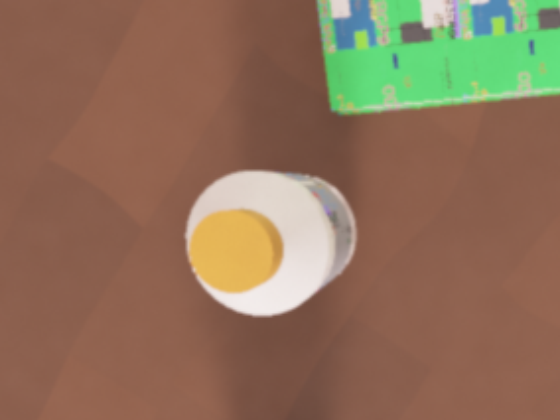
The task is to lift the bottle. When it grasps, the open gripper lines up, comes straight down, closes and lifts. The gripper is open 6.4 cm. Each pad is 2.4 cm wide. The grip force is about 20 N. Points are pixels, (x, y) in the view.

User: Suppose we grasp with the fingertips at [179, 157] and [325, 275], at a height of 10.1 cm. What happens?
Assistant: It's held firmly, and lifts cleanly.
